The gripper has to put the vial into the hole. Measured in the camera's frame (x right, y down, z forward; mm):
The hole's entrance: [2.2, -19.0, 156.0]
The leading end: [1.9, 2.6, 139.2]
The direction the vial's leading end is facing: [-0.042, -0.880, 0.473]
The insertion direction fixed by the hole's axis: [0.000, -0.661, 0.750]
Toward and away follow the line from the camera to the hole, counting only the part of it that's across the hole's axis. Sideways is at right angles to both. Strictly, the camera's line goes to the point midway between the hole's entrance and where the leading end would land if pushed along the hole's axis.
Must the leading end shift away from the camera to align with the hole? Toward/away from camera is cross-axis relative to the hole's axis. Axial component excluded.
No

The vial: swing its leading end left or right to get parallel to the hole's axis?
Right

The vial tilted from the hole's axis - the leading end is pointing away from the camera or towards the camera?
Towards

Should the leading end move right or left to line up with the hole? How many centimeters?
Right, 0.05 cm
